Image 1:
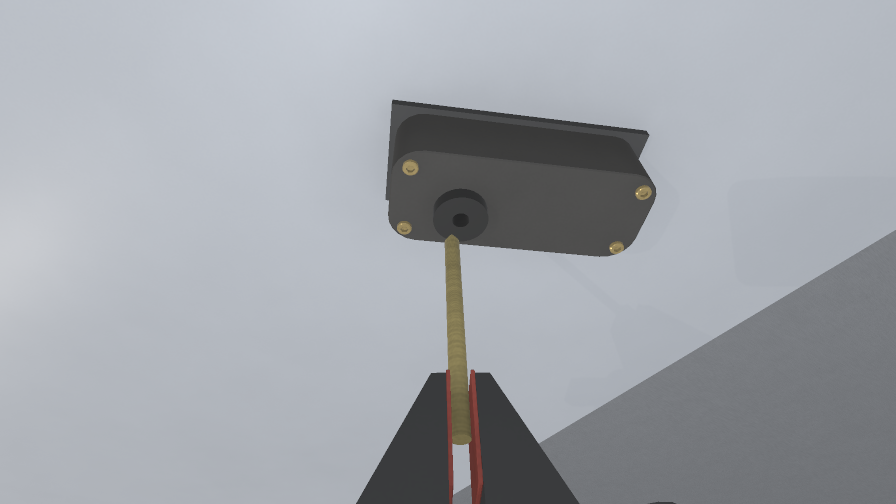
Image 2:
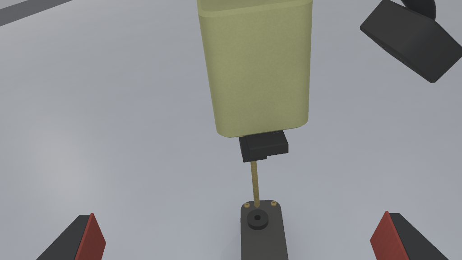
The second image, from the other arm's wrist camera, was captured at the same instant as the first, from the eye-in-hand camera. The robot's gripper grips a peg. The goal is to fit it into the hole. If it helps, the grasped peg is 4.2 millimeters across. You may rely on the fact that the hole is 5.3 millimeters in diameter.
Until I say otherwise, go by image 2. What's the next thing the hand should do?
Shift the peg 0.0031 m toward the camera. Then guide it straight in.
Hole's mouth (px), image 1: [460, 220]
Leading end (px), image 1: [451, 236]
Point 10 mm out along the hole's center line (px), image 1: [462, 241]
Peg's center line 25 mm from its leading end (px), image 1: [454, 299]
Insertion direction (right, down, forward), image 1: [-0.02, -0.66, 0.75]
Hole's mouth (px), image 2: [257, 217]
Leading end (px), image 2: [257, 206]
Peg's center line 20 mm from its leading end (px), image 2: [255, 188]
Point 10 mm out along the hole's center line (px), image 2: [256, 209]
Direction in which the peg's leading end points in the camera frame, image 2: [0.10, 0.81, 0.58]
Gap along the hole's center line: 0.0088 m
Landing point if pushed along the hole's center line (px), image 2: [257, 214]
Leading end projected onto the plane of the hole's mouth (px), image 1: [450, 218]
